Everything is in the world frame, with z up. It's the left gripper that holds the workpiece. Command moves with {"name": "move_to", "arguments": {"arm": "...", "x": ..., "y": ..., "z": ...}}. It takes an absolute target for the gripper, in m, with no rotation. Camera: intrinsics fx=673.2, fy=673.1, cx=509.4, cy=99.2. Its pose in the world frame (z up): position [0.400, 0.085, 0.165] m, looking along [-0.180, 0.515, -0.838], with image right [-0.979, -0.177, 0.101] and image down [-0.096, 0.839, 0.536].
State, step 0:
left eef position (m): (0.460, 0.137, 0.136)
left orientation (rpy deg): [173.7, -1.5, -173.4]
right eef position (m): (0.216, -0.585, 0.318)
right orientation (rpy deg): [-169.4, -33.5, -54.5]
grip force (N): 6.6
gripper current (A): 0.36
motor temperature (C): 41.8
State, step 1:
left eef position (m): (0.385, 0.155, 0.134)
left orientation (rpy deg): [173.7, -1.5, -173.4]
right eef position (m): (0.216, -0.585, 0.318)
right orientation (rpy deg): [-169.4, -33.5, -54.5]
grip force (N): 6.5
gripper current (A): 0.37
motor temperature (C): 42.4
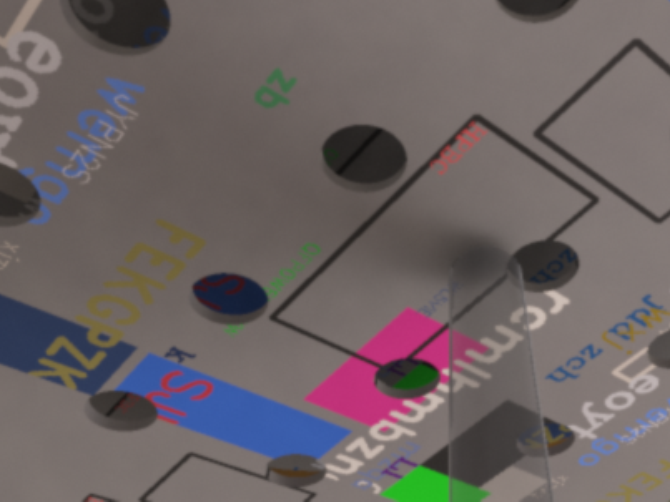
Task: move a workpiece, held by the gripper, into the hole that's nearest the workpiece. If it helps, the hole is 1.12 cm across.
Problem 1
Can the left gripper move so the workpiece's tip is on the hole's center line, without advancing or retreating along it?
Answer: {"name": "move_to", "arguments": {"arm": "left", "x": 0.376, "y": 0.155, "z": 0.134}}
